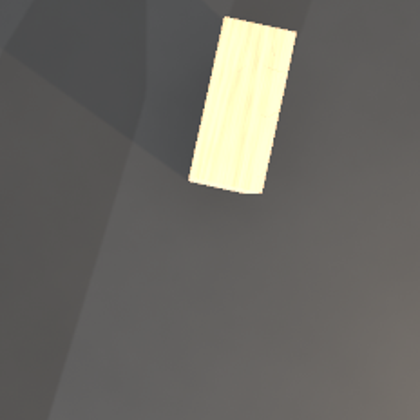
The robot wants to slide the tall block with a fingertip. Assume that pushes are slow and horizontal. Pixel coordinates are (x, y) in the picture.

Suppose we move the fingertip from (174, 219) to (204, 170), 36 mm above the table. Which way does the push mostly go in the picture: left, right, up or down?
up

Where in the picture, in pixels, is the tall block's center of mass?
(236, 115)

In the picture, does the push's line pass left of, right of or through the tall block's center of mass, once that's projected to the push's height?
Through it

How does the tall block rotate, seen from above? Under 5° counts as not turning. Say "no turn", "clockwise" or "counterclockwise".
no turn
